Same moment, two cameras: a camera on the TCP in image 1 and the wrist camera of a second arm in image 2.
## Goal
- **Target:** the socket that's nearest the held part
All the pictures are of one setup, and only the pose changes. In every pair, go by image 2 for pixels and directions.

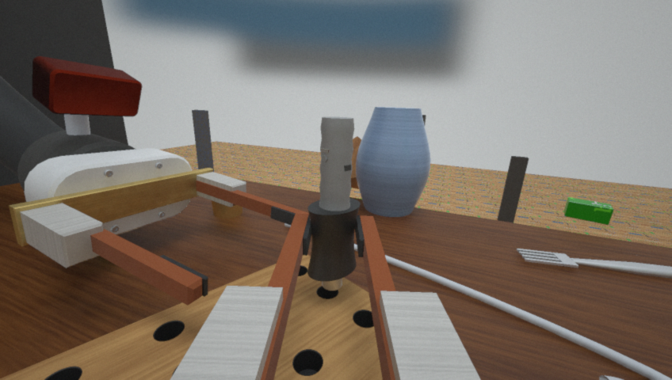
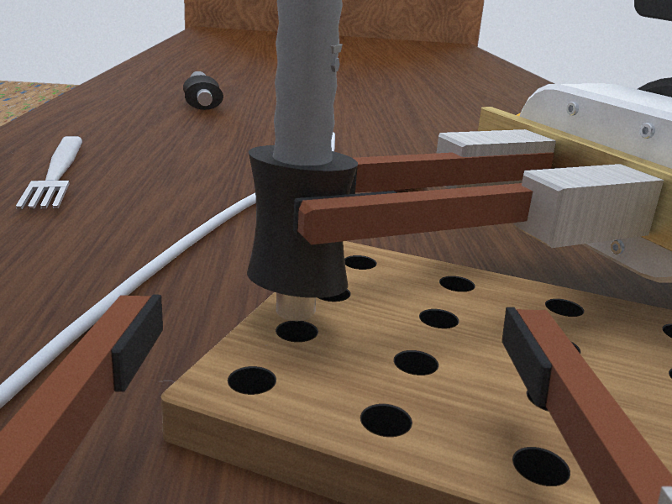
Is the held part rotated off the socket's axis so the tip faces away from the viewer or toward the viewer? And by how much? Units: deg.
0°
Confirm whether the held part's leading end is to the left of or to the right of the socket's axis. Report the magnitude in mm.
Left, 0.7 mm
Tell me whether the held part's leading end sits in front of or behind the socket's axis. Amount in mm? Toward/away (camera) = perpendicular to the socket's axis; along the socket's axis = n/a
Behind, 2.3 mm
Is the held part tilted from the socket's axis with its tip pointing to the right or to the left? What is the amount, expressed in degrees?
0°
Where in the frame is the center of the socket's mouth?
(297, 330)
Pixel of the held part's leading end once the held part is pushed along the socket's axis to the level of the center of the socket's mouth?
(294, 327)
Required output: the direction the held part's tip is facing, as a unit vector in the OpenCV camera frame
[-0.07, 0.92, 0.39]

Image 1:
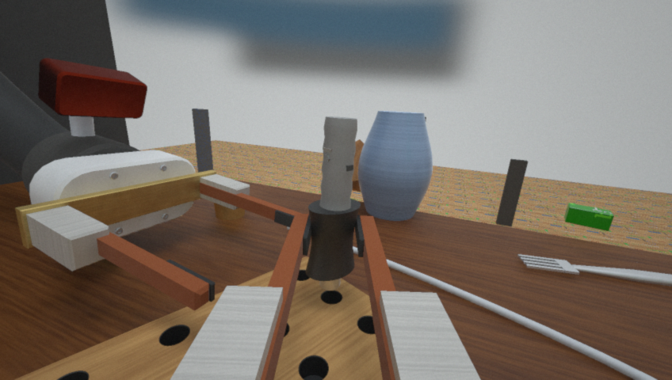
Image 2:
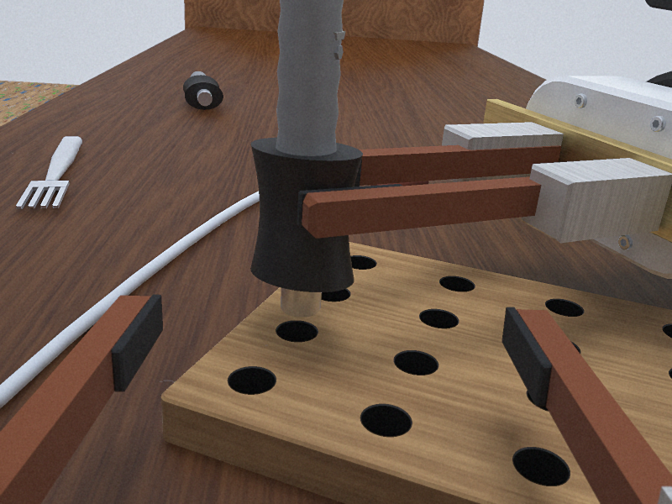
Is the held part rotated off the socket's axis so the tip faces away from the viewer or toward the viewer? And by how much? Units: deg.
Toward, 1°
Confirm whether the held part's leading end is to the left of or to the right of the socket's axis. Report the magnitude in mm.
Right, 0.8 mm
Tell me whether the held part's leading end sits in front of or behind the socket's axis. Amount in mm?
In front, 1.3 mm
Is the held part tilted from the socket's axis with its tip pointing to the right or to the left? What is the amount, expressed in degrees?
Right, 1°
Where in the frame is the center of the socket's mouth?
(297, 330)
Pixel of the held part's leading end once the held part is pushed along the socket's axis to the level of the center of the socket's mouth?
(299, 333)
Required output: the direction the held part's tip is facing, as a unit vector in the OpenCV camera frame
[-0.05, 0.92, 0.38]

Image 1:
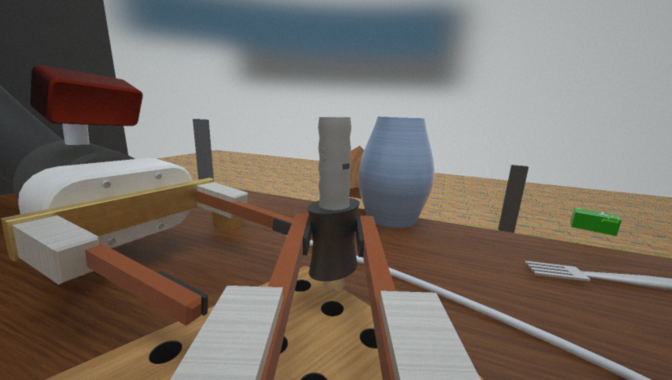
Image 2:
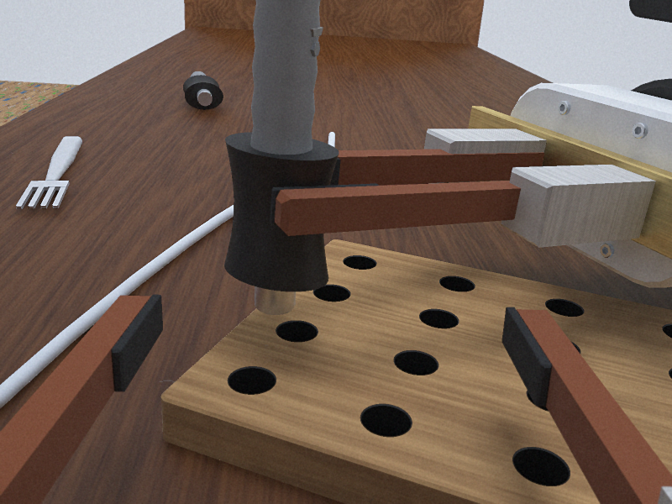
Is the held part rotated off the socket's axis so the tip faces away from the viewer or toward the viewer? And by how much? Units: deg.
Away, 1°
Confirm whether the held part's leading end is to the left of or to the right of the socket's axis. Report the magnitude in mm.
Left, 7.1 mm
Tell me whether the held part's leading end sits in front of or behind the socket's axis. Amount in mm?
In front, 2.3 mm
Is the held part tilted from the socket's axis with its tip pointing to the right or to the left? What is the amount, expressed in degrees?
Left, 1°
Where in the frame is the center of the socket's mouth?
(297, 330)
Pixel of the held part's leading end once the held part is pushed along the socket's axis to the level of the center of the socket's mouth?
(273, 334)
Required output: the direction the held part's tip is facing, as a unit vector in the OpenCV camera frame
[-0.08, 0.91, 0.41]

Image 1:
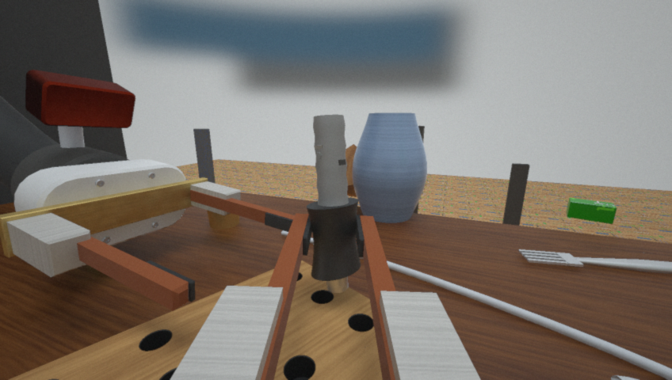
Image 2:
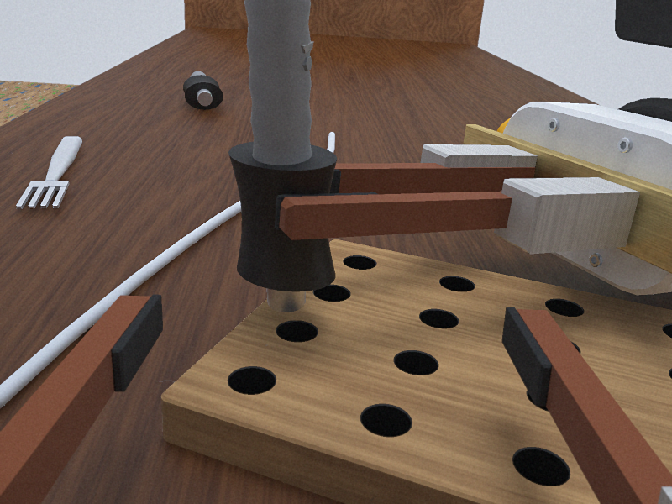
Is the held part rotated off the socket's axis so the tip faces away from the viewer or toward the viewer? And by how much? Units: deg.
Away, 4°
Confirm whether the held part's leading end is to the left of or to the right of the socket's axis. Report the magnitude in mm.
Left, 3.6 mm
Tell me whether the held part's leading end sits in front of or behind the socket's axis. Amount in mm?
Behind, 7.9 mm
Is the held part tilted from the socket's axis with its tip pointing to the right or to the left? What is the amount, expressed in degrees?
Right, 3°
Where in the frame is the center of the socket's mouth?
(297, 330)
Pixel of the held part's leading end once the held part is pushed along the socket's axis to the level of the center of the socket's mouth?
(286, 317)
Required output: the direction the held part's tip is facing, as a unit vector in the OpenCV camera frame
[-0.01, 0.89, 0.46]

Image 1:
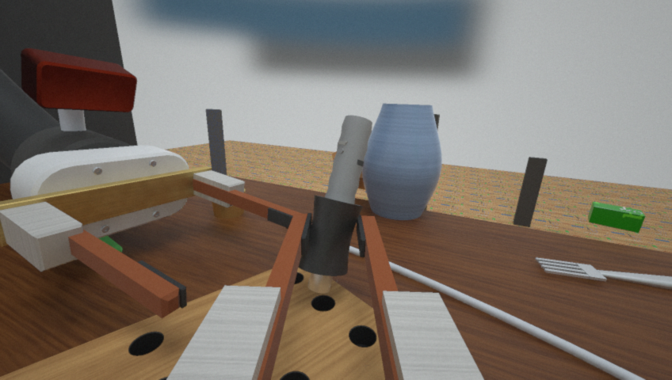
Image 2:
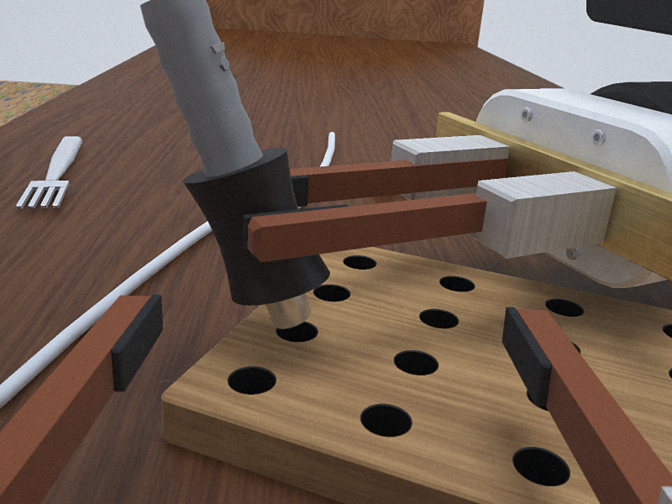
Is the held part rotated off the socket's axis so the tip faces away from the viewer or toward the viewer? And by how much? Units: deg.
Toward, 3°
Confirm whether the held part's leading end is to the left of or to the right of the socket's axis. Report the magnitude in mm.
Left, 1.4 mm
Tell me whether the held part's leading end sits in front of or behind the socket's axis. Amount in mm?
In front, 3.9 mm
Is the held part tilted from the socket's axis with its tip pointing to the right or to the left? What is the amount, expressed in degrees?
Right, 21°
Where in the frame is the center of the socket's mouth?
(297, 330)
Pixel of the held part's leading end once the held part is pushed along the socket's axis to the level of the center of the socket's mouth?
(292, 337)
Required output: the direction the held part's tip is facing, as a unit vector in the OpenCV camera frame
[0.30, 0.89, 0.34]

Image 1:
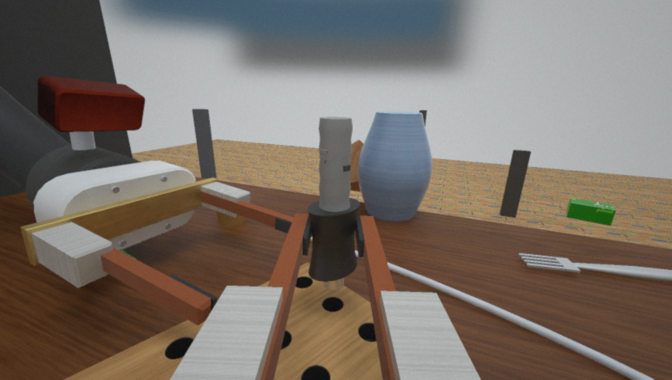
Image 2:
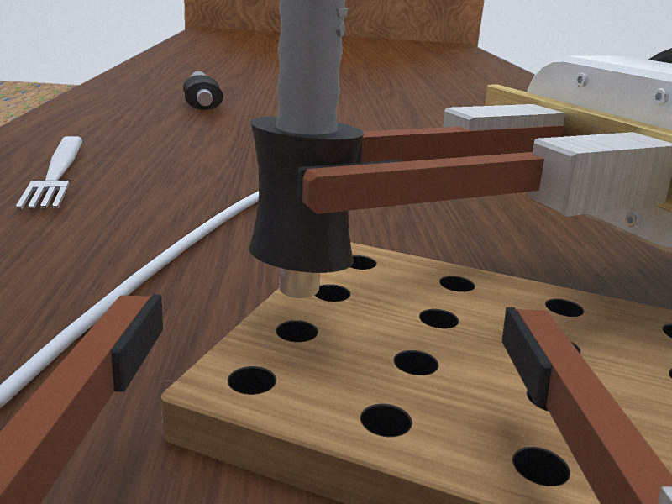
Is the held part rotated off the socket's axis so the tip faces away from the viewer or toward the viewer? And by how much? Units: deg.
0°
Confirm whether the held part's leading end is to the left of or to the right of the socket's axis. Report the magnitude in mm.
0.0 mm
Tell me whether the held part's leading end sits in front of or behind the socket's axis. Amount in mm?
0.0 mm
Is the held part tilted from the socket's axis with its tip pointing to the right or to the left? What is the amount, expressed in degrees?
0°
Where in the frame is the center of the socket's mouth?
(297, 330)
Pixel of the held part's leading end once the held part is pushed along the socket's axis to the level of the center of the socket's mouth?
(297, 330)
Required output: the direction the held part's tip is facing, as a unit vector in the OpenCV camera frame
[-0.07, 0.92, 0.39]
